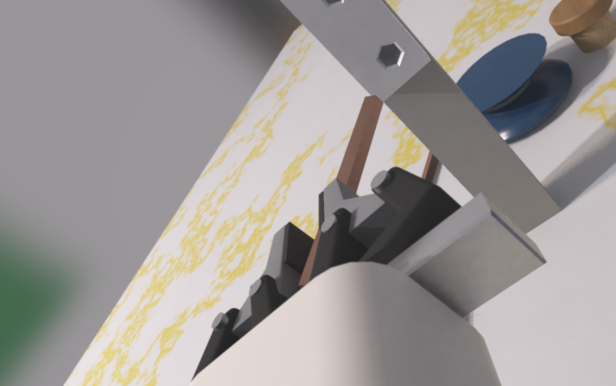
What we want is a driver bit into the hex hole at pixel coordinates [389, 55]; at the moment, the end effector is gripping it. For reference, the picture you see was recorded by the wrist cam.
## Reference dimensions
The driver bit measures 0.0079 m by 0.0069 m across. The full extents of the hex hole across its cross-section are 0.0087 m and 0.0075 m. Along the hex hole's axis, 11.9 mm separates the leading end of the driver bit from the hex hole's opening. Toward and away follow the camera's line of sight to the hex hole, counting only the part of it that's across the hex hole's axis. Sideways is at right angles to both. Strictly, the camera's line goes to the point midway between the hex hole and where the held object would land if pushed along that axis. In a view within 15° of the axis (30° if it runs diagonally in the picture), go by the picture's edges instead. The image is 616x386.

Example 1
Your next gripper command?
Tilt the driver bit's rear end 18° to the right and 8° toward the viewer, pivoting on its tip. Roll it 3° clockwise, as seen from its rear end. Shift the driver bit 10.7 mm to the right and 10.4 mm toward the viewer. Then push it straight in.
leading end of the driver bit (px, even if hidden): [373, 103]
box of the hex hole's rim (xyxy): [378, 44, 401, 66]
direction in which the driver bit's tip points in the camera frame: [0.26, -0.69, 0.67]
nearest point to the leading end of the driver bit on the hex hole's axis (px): [394, 65]
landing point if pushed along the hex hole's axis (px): [370, 92]
